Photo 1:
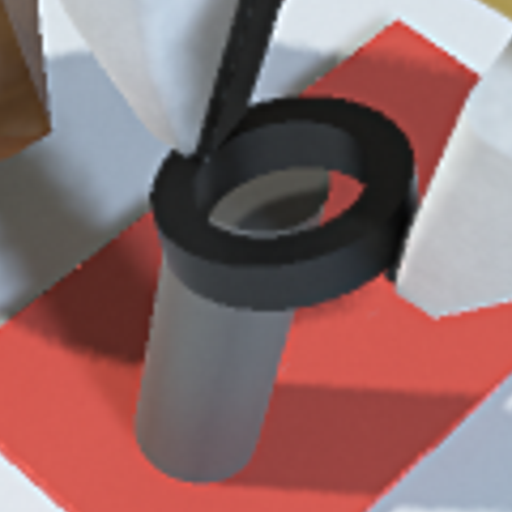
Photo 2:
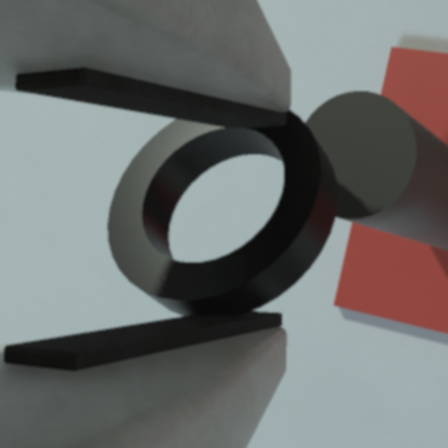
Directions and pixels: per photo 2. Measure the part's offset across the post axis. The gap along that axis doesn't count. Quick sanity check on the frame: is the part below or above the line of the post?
Below
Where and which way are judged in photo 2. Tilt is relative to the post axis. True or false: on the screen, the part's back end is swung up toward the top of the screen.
True
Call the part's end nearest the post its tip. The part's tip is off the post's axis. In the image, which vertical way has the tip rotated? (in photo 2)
Down
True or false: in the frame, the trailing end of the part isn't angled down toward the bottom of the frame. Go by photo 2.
True
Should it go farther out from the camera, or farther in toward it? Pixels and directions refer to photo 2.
Farther in toward the camera, 5.8 mm.
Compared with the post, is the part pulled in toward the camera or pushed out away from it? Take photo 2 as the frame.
Pushed out
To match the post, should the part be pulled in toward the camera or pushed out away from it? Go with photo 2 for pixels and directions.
Pulled in
